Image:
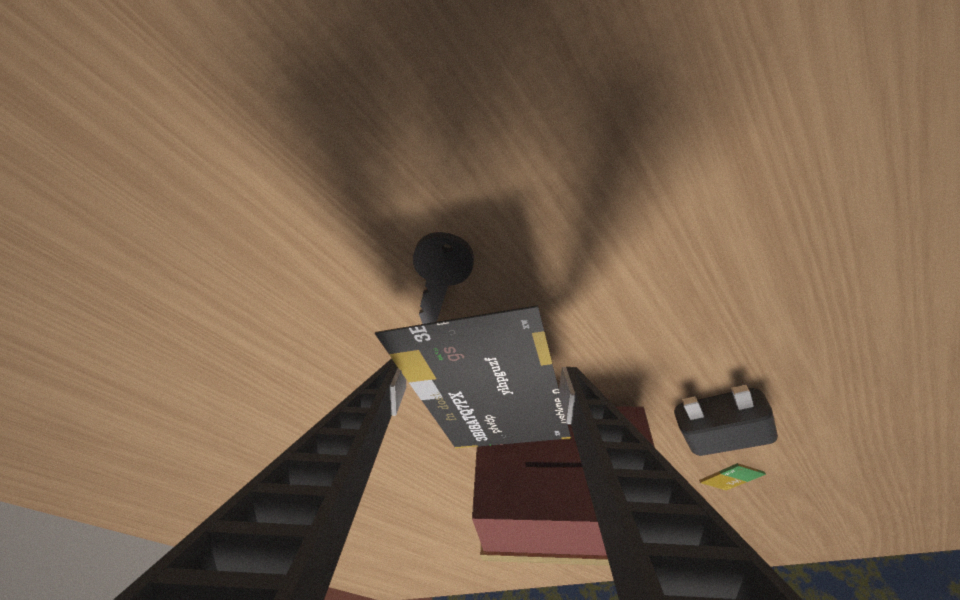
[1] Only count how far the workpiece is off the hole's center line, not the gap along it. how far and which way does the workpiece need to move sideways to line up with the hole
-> 34.1 mm right
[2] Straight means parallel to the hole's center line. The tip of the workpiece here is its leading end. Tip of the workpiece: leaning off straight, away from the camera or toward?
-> Away
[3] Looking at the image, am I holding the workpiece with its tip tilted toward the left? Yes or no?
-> No
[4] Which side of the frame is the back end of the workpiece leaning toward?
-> Left
